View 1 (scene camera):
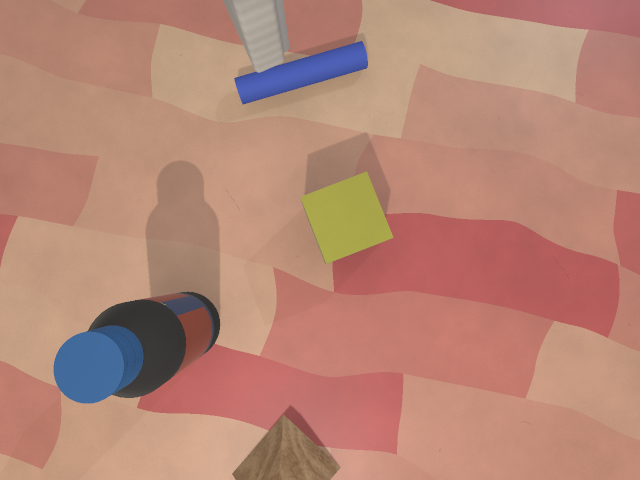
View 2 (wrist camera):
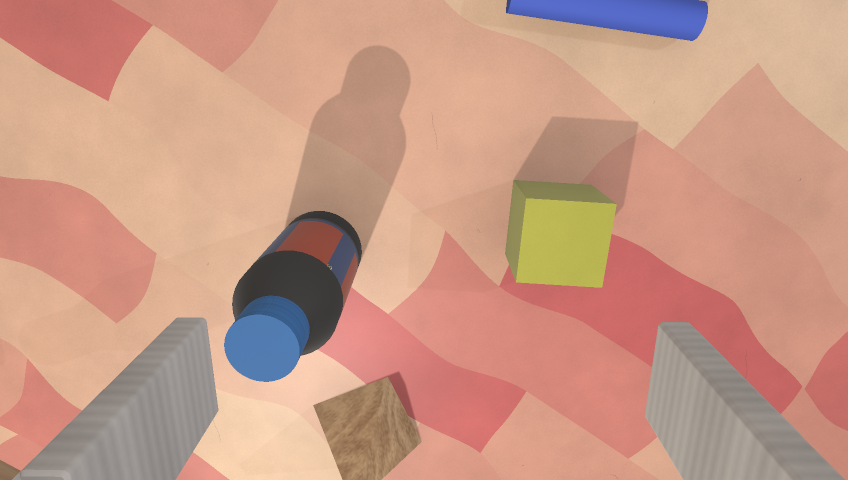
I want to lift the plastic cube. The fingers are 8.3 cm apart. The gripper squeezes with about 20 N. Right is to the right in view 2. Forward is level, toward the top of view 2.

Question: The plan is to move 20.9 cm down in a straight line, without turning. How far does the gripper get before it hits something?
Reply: About 15.8 cm
